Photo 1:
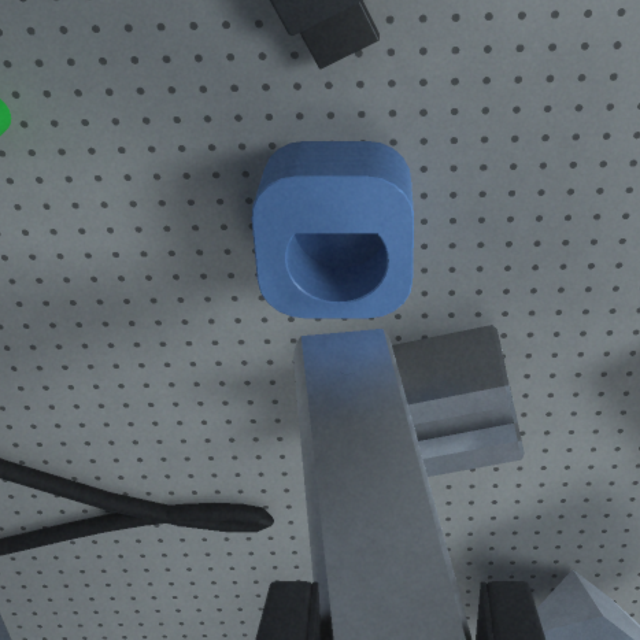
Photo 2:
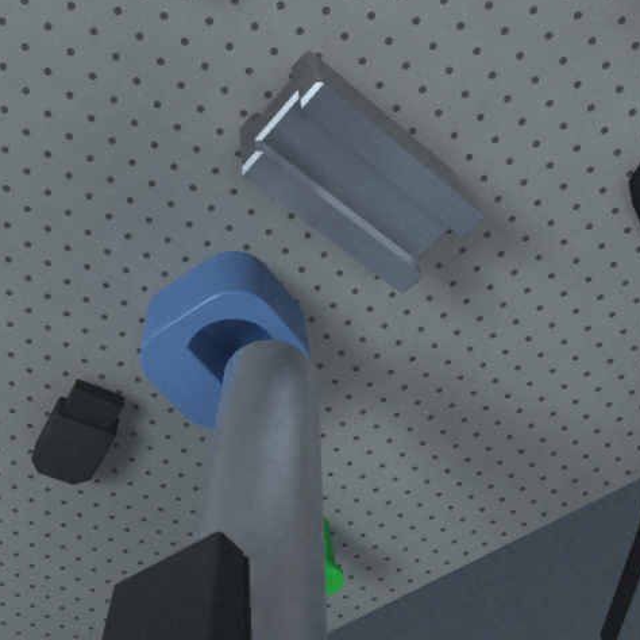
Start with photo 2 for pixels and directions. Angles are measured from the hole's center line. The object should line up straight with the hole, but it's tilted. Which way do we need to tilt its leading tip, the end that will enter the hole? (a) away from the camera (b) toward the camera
b

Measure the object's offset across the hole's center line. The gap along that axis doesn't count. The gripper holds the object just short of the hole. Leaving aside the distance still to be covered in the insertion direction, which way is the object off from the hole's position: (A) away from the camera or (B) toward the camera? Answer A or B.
B

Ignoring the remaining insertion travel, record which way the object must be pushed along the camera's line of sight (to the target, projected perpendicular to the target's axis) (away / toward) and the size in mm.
Away, 9.1 mm

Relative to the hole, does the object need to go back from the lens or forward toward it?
Back from the lens, 9.1 mm.

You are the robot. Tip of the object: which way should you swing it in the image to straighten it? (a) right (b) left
b

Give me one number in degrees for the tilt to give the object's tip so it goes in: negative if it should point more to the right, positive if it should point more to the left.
+5°

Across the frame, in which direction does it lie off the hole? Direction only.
right

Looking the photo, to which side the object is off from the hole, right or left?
Right

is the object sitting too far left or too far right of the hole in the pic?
too far right
